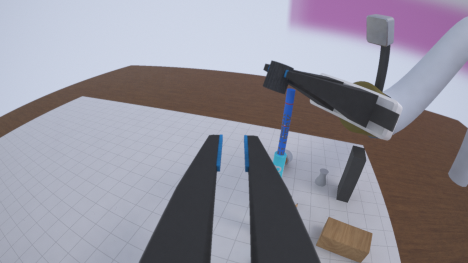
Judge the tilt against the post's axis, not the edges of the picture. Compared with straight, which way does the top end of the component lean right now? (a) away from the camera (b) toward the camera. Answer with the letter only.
a
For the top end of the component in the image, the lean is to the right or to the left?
right
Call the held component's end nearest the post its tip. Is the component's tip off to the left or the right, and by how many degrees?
The left, 12°
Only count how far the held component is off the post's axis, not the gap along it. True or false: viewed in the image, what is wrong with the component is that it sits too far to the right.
False
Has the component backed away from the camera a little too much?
No
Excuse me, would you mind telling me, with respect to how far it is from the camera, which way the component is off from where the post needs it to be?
Too near the camera
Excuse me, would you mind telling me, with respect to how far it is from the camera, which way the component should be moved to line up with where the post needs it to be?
Farther from the camera
